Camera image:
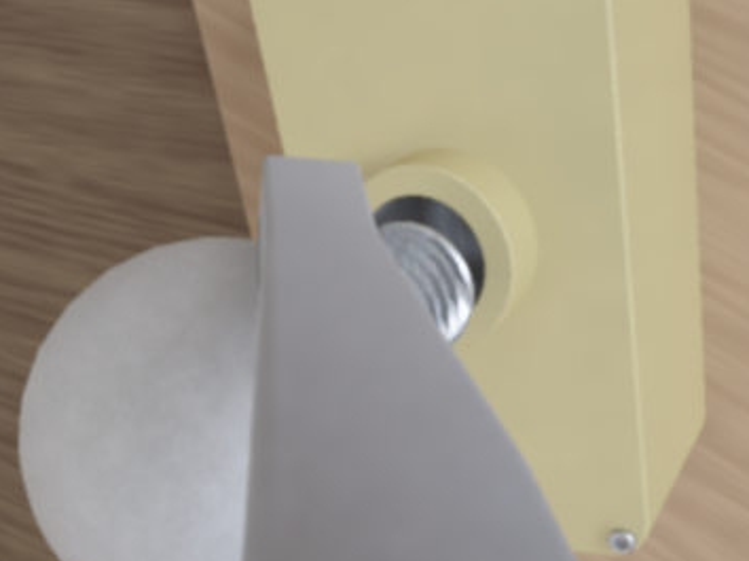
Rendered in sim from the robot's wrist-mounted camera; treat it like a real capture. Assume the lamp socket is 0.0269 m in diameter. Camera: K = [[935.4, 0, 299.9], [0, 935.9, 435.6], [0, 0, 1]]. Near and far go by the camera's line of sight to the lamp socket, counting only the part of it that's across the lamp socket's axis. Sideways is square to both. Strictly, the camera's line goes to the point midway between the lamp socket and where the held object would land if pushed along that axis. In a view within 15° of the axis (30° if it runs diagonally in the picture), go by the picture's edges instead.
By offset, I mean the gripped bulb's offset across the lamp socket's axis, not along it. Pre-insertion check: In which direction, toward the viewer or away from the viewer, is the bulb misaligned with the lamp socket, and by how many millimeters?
Toward the viewer, 1.6 mm
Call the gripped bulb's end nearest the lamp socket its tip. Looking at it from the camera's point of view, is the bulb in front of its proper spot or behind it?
front
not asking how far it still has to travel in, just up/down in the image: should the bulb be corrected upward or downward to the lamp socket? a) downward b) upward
b
